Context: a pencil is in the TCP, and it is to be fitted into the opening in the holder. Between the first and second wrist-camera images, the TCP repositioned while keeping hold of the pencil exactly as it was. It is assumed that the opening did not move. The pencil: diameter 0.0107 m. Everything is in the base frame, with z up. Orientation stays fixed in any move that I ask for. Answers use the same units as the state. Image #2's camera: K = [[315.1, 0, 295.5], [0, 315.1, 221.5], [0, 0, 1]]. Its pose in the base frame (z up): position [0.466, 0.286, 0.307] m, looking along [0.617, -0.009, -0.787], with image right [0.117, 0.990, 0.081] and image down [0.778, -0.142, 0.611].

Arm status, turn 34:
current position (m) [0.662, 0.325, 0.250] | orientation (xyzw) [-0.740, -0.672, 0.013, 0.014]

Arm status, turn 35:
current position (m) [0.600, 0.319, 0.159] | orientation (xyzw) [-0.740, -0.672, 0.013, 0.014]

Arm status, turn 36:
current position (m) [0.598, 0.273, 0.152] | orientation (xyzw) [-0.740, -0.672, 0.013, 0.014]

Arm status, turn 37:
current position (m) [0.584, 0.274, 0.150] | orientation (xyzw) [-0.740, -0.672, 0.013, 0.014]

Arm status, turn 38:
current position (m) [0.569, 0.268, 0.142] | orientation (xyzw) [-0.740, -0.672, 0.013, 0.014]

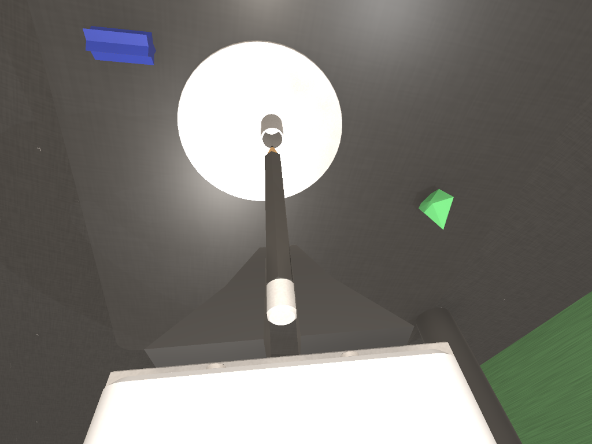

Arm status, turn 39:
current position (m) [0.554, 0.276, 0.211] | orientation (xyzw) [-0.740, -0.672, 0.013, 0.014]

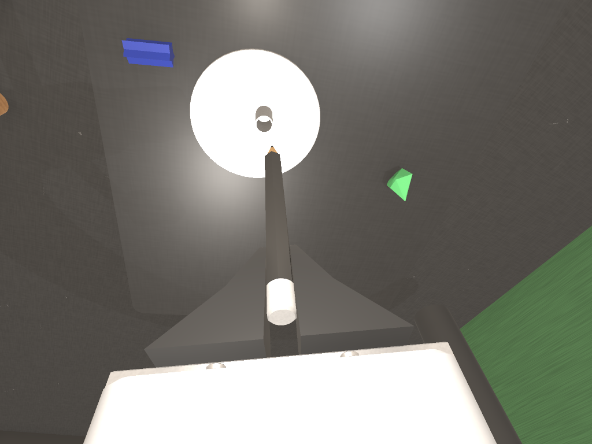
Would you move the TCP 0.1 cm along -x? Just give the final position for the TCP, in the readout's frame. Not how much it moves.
[0.553, 0.276, 0.211]
